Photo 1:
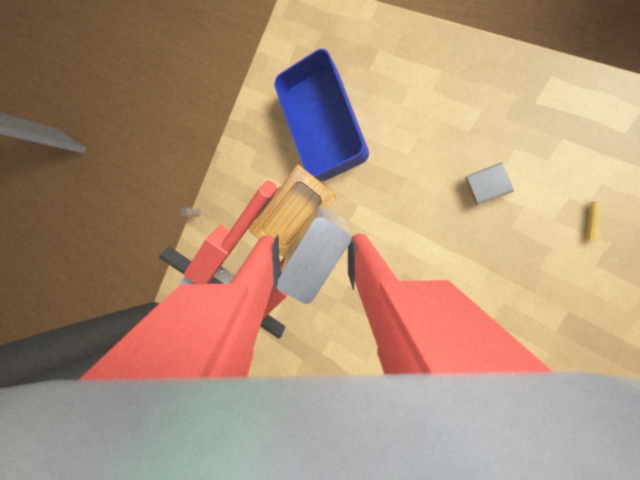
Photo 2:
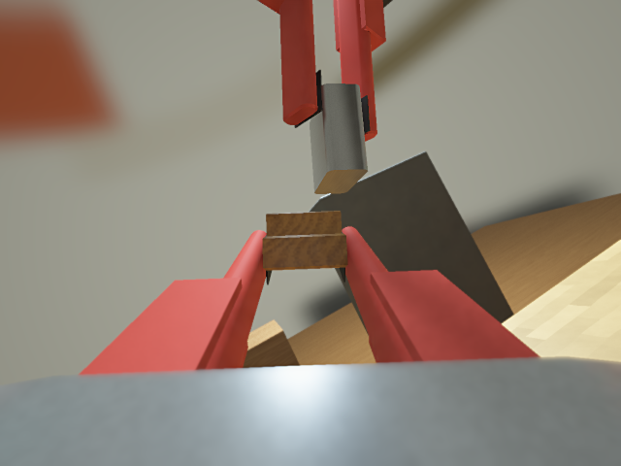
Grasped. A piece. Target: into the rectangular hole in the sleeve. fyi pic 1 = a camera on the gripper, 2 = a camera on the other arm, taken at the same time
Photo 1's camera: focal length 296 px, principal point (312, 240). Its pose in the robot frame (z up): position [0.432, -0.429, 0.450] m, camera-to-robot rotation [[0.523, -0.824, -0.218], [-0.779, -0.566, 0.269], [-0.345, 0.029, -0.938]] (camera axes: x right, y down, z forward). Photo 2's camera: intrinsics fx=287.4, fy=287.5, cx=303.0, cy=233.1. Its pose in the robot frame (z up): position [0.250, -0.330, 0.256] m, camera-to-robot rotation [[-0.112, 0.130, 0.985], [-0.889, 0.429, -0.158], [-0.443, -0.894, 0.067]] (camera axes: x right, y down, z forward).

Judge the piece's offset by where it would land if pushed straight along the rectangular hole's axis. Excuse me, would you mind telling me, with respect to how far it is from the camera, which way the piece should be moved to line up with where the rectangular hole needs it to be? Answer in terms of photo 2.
Nearer the camera
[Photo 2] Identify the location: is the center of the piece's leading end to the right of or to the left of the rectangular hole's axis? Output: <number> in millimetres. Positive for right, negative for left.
18.9
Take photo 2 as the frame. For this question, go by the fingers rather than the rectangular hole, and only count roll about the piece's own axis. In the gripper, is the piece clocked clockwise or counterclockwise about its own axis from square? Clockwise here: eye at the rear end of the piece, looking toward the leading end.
Clockwise
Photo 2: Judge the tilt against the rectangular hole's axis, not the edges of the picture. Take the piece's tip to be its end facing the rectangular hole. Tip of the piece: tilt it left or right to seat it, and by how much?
Left by 2°
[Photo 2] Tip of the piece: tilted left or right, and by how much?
Right by 2°
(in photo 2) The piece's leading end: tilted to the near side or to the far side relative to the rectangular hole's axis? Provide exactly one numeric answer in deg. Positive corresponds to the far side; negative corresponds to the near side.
0
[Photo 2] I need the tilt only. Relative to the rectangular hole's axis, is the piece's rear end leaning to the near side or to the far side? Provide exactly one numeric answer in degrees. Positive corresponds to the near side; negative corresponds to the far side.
0
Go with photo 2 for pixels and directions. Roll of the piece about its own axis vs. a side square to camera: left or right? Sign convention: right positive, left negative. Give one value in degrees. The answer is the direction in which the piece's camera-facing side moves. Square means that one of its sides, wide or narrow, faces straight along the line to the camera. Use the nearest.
16
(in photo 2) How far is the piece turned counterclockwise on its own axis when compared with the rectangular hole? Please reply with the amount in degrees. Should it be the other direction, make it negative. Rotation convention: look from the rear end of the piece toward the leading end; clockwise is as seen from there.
8
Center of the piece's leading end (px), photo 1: (314, 240)
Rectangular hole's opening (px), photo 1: (291, 215)
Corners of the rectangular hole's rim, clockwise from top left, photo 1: (298, 180), (323, 200), (284, 249), (259, 230)
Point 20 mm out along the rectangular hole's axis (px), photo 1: (289, 221)
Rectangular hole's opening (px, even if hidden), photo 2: (303, 222)
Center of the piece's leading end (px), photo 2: (338, 183)
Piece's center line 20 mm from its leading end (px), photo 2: (335, 147)
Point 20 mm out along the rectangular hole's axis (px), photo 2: (302, 184)
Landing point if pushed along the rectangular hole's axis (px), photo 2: (340, 220)
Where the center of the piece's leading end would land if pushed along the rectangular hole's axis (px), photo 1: (313, 232)
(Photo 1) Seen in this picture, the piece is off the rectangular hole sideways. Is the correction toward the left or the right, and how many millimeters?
Toward the left, 15.0 mm
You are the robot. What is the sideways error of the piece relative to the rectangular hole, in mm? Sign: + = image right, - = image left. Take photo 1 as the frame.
+15.0 mm
